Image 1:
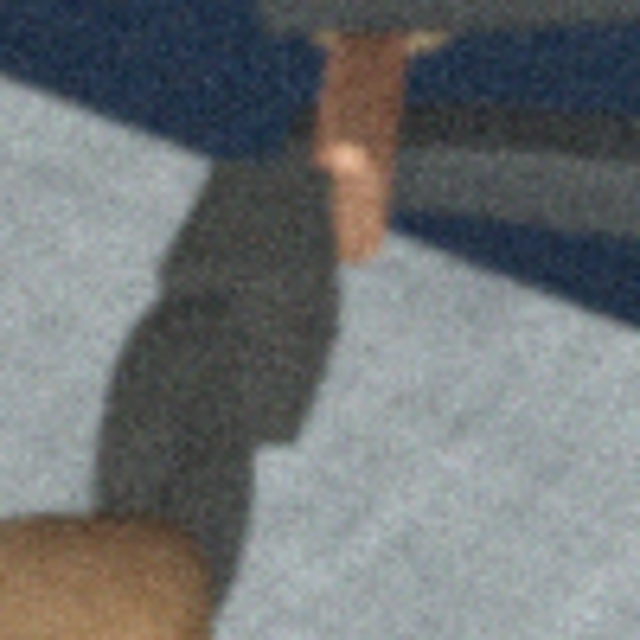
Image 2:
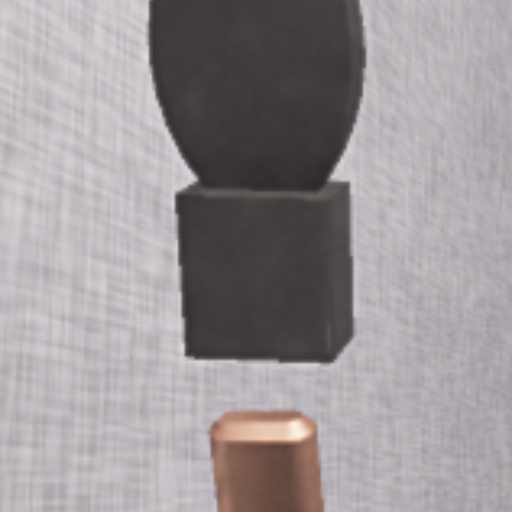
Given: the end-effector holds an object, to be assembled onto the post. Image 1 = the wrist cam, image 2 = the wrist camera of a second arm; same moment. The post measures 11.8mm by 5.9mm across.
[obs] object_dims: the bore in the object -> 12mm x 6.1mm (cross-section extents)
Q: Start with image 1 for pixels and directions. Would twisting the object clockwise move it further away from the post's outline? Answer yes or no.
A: Yes

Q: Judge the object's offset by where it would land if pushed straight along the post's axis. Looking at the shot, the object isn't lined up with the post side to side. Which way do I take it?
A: Right

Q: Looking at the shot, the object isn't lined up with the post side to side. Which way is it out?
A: Left

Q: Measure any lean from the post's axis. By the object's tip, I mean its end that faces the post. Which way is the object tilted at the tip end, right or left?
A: Right

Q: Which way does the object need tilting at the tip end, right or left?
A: Left
